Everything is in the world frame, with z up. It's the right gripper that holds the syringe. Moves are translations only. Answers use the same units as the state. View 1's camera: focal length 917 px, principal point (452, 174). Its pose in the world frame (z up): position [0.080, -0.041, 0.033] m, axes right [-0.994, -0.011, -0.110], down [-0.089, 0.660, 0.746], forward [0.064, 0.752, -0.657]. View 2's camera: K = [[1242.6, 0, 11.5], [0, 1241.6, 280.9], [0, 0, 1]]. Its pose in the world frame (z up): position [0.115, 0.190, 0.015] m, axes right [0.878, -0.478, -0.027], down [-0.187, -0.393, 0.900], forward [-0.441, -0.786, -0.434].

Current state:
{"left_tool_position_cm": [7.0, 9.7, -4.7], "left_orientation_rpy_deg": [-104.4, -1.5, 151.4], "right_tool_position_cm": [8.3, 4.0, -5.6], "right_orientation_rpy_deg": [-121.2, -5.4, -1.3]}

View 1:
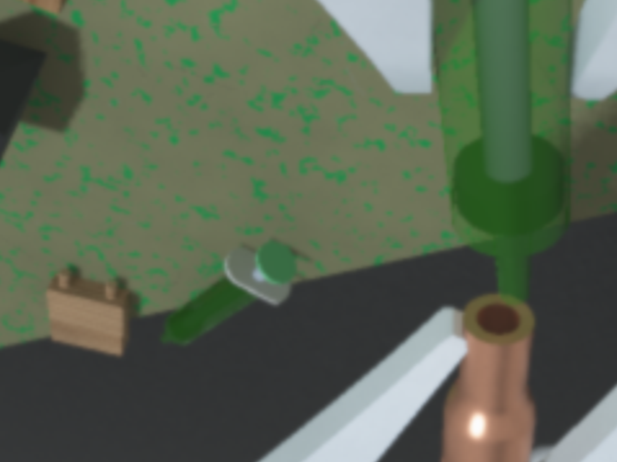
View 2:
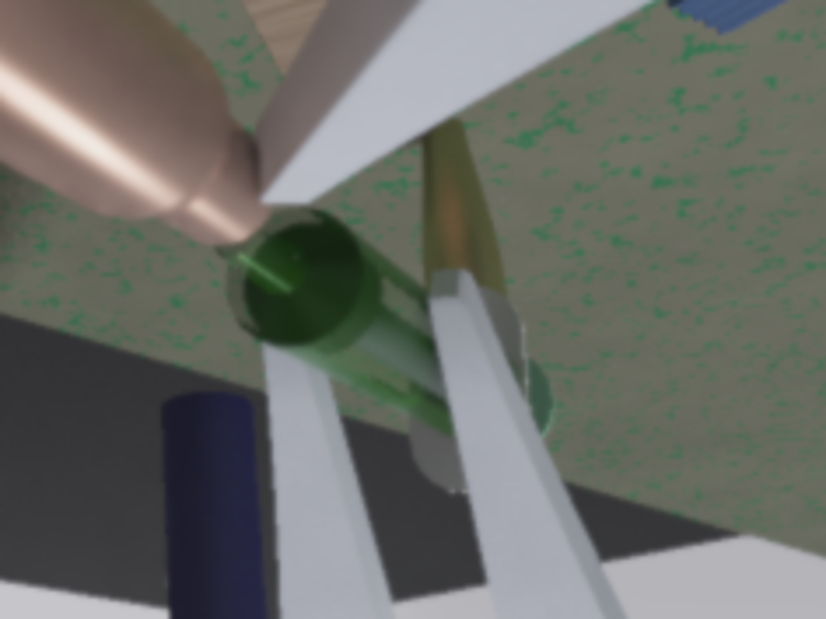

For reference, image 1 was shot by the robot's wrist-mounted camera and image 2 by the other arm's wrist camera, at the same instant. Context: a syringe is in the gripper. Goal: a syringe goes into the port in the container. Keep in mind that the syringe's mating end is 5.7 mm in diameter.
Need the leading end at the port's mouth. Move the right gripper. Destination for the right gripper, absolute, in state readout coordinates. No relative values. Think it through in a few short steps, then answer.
Now at [8.3, 4.0, -5.6]
Move by [0.2, 0.9, -0.1]
x: 8.3 + 0.2 = 8.5
y: 4.0 + 0.9 = 4.9
z: -5.6 - 0.1 = -5.7
Answer: [8.5, 4.9, -5.7]
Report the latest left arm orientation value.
[-104.4, -1.5, 151.4]
